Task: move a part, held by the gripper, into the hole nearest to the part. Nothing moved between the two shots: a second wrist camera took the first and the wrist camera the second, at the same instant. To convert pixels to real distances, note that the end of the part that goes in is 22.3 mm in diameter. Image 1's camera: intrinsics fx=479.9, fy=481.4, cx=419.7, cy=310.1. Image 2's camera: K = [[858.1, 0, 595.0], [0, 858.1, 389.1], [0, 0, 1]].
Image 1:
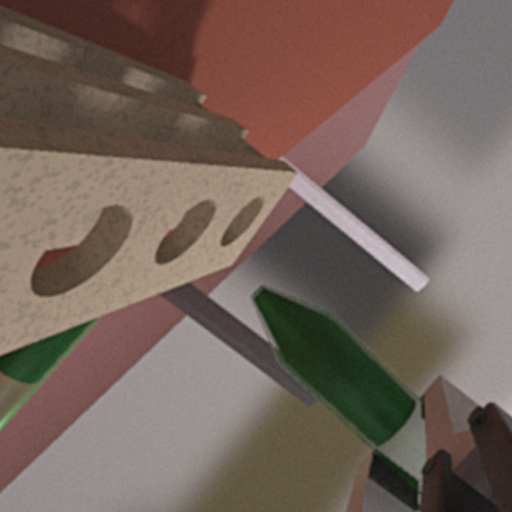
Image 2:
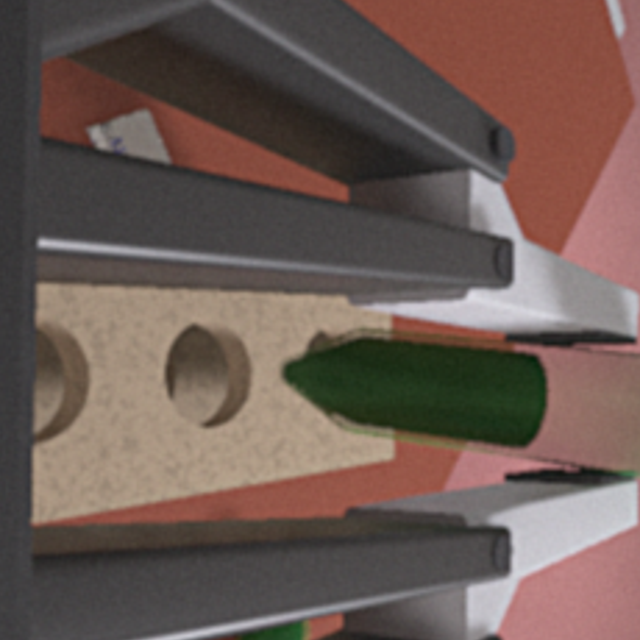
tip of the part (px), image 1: x=256, y=291
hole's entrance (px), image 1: x=187, y=232
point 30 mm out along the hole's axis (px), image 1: x=267, y=294
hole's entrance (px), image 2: x=210, y=374
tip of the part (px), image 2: x=287, y=371
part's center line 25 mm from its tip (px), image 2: x=380, y=382
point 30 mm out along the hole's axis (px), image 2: x=309, y=372
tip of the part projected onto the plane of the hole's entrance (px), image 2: x=196, y=372
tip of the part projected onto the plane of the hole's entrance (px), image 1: x=180, y=232

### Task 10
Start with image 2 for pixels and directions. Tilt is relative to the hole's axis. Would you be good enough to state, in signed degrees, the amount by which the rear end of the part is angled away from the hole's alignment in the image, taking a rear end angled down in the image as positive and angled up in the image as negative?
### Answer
+6°

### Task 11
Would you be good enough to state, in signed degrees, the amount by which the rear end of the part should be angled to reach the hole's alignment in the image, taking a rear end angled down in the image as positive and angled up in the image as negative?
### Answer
-6°

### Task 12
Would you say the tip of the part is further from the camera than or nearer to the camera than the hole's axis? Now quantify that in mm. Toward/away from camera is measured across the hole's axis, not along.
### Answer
4.1 mm nearer

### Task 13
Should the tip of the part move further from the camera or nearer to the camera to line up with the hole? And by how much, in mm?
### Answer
4.1 mm further

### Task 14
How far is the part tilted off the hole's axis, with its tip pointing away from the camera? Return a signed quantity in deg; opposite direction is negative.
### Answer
0

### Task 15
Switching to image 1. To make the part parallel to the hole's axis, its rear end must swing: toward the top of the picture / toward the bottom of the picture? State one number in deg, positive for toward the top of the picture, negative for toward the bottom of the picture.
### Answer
+6
